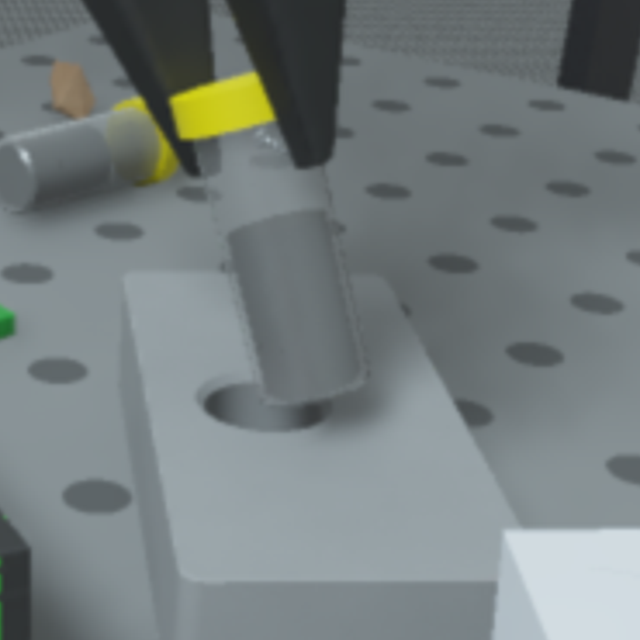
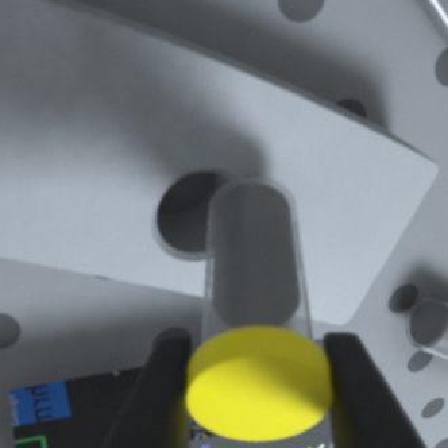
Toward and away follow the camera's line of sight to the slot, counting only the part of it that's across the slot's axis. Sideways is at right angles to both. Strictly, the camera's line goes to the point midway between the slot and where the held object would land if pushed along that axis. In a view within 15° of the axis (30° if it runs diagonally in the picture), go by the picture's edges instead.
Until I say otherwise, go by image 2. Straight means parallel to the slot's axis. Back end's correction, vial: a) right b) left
a
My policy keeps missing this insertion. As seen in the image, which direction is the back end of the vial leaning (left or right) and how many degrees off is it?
Left, 21 degrees
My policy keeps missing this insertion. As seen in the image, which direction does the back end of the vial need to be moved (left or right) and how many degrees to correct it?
Right, 21 degrees
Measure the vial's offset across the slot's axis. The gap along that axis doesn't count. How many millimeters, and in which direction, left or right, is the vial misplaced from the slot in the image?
11.0 mm, right
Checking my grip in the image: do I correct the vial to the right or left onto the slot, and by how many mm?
Left, 11.0 mm
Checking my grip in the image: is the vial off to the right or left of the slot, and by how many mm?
Right, 11.0 mm
